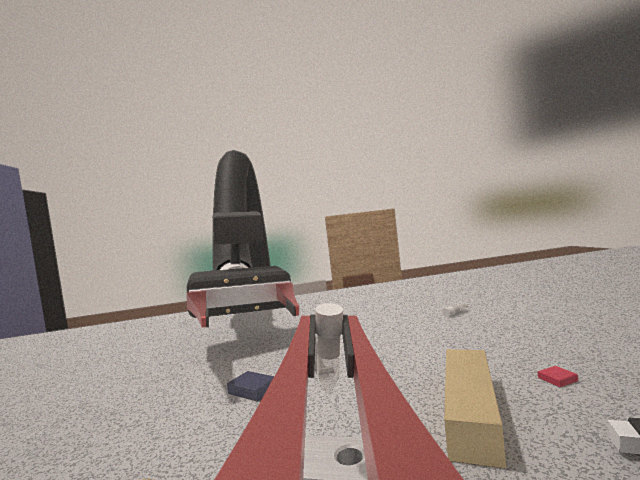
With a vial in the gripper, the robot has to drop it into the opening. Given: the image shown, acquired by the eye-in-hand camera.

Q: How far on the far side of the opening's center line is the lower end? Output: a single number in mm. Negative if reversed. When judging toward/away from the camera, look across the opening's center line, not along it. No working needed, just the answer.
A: -1.4

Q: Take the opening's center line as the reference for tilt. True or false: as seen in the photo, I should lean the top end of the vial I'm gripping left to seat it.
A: True

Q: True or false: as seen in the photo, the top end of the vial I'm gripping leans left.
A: False

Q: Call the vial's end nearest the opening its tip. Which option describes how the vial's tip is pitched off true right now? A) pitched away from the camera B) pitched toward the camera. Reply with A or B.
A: A

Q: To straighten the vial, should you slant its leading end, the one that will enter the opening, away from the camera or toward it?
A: toward

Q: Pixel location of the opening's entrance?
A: (349, 454)

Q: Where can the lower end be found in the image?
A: (328, 392)

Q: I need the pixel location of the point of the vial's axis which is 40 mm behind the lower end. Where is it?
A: (329, 313)

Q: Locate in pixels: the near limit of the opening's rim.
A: (350, 463)

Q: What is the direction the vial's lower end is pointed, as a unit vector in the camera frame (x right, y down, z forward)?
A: [0.00, 0.97, 0.24]

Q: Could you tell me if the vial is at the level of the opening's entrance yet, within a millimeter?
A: no

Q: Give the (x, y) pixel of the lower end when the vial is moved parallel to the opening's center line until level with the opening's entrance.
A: (336, 457)

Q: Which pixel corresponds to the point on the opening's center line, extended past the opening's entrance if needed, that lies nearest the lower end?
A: (341, 389)
